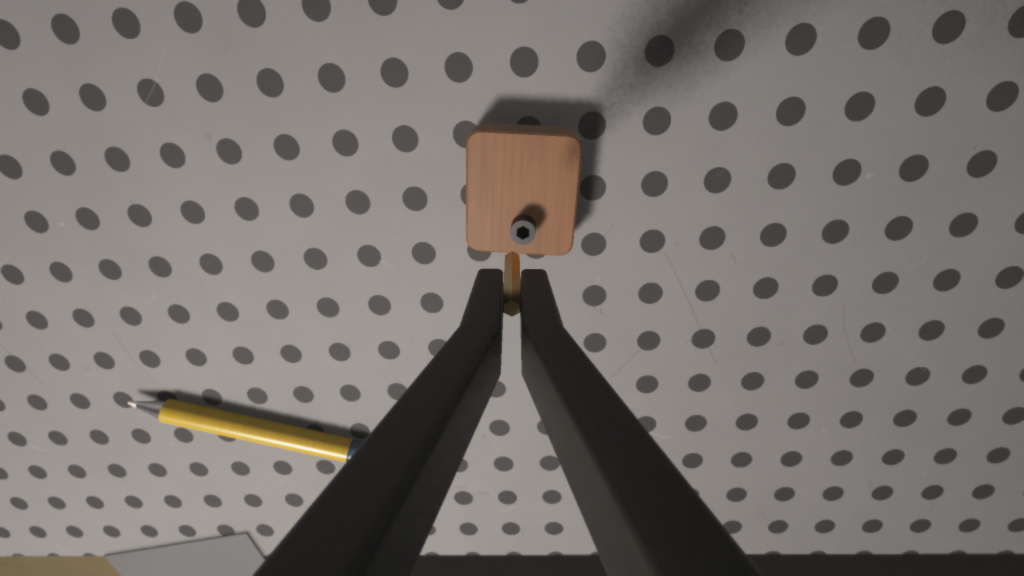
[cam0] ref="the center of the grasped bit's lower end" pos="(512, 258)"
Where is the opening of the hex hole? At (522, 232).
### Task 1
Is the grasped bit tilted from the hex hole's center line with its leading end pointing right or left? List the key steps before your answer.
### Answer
Leading end at (512, 258)
30 mm back along its center line: (511, 303)
If it were straight, that would be at (505, 307)
The difference has a component of 6.2 px right
At about 4.17 px/mm, that's 6.2 / 4.17 = 1.5 mm
Its back end leans asin(1.5 / 30) = 3° that way, so its leading end points left
Answer: Left
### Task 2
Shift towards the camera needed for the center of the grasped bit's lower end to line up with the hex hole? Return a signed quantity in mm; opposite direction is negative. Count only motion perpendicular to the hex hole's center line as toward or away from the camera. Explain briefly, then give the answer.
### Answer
Leading end at (512, 258), hex hole at (522, 232)
Gap along the axis ≈ 28.9 mm
Pushed straight in, it lands at (517, 225)
Its miss has a component of 6.7 px towards the camera
Scale that way ≈ 2.78 px/mm
Offset = 6.7 / 2.78 = 2.4 mm
Answer: -2.4
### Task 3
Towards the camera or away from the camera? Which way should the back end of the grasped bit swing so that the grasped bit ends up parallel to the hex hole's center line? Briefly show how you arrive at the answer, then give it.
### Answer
If it were straight, the grasped bit would be seen about 23° from end-on
It's seen about 21° from end-on
Its back end leans 23 - 21 = 2° towards the camera, so its leading end points away from the camera
Answer: Away
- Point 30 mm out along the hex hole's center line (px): (518, 268)
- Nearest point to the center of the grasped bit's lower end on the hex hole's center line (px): (519, 267)
